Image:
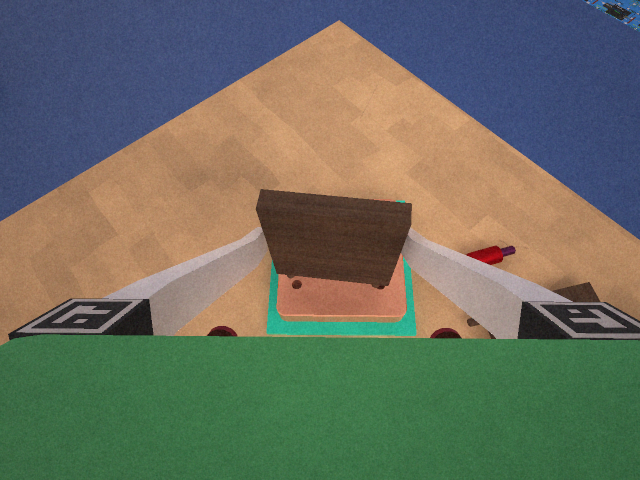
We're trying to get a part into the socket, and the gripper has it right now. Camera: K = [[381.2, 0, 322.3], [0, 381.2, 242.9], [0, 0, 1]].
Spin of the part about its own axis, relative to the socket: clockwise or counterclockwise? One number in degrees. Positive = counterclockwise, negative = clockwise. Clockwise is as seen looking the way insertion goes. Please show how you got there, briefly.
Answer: Across its lower end, its midline runs from (287, 274) to (379, 284)
Matched to the socket, that would run from (286, 279) to (379, 279)
So it's rolled about 6° clockwise
Answer: -6

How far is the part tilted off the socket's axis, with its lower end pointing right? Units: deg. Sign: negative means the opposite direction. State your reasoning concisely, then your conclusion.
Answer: Lower end at (332, 279)
50 mm back along its center line: (333, 237)
If it were straight, that would be at (332, 241)
The difference has a component of 0.4 px right
At about 2.24 px/mm, that's 0.4 / 2.24 = 0.2 mm
Its top leans asin(0.2 / 50) = 0° that way
Answer: 0

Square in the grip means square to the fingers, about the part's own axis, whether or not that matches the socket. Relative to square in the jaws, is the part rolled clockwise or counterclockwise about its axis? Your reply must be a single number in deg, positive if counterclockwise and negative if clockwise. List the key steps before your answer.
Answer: Across its lower end, its midline runs from (287, 274) to (379, 284)
Square in the fingers, that would run from (286, 279) to (379, 279)
So it's rolled about 6° clockwise
Answer: -6

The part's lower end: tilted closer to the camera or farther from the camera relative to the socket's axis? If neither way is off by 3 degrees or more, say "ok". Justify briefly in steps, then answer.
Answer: If it were straight, the part would be seen about 20° from end-on
It's seen about 22° from end-on
Its top leans 22 - 20 = 2° farther from the camera, so its lower end points closer to the camera
Answer: ok

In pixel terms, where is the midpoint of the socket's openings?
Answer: (338, 284)

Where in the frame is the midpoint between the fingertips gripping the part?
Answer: (333, 239)

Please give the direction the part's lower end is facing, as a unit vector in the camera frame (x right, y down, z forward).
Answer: [0.02, 0.46, 0.89]

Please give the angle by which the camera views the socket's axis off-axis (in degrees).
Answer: 19 degrees

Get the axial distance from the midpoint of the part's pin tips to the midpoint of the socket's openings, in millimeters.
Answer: 4.9 mm
